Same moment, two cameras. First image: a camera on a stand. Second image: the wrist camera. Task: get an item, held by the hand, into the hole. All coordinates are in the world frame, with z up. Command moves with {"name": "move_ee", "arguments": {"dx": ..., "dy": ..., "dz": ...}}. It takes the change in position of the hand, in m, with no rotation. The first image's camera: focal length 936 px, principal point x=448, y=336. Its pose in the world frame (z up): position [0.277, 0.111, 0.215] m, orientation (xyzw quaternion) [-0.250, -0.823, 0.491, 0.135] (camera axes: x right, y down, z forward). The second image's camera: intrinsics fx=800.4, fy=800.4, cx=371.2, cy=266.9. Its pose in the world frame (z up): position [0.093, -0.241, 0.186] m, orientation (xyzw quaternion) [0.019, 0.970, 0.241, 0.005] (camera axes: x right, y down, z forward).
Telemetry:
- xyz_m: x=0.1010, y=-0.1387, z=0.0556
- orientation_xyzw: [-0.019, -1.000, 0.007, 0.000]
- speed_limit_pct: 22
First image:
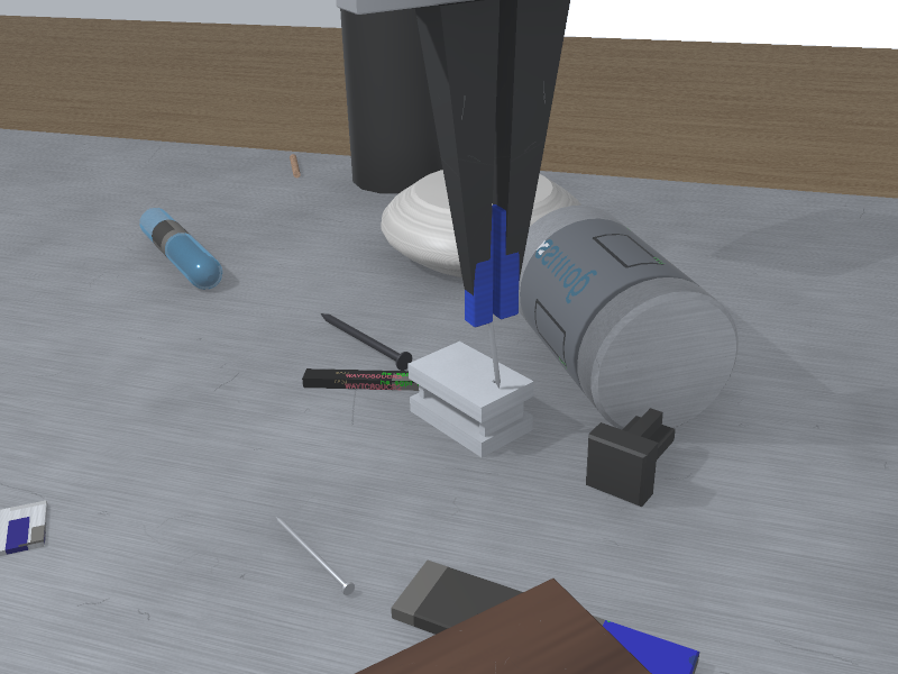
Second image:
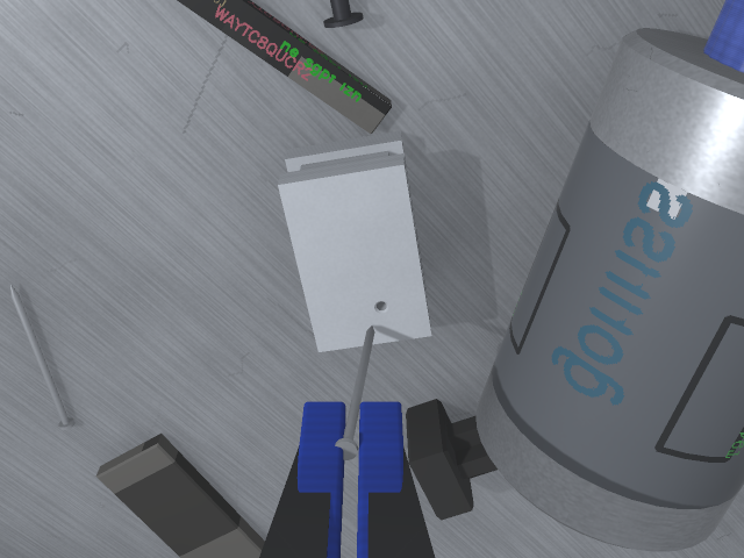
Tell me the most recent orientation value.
[-0.019, -1.000, 0.007, 0.000]

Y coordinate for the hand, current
-0.1387 m
